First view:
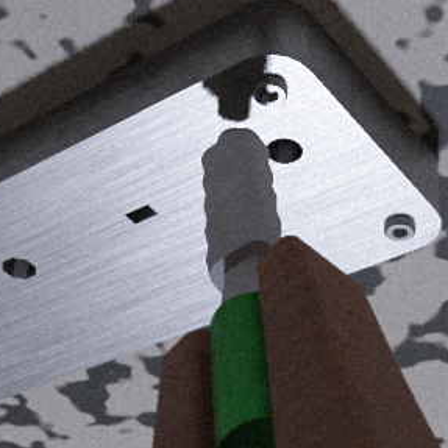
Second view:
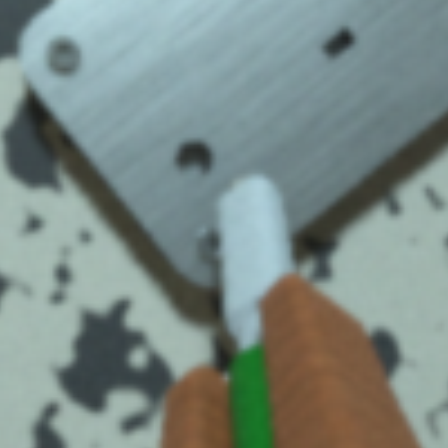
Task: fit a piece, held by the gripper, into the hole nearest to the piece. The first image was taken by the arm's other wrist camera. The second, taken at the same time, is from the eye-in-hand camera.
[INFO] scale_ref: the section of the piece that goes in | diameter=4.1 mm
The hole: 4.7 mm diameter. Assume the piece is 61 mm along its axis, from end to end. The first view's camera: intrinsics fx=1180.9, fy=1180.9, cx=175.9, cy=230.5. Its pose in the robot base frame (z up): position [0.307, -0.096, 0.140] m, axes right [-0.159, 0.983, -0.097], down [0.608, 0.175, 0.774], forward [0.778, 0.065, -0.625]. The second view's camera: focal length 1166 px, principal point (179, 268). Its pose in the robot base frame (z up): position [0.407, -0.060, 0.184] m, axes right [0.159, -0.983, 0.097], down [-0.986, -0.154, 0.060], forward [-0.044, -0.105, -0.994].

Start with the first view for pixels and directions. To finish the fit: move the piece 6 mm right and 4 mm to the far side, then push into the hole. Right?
No. Tilt the piece's back end 5° left and 24° to the far side, pivoting on its leading end. Then make that move, and guide it straight in.
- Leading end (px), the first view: (233, 142)
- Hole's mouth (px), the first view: (284, 151)
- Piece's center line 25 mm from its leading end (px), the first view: (244, 237)
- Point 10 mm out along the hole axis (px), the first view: (280, 212)
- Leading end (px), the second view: (247, 190)
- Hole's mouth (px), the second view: (194, 159)
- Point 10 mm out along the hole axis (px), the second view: (203, 156)
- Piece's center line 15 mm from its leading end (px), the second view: (254, 243)
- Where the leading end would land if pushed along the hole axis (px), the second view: (243, 190)
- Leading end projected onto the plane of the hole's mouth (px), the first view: (235, 125)

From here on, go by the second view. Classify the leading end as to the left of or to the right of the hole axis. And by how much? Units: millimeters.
6 mm right

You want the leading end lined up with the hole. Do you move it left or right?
Left

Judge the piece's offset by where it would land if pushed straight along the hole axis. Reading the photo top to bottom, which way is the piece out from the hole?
Toward the bottom

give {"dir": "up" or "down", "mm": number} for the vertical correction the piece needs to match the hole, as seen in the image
{"dir": "up", "mm": 4}
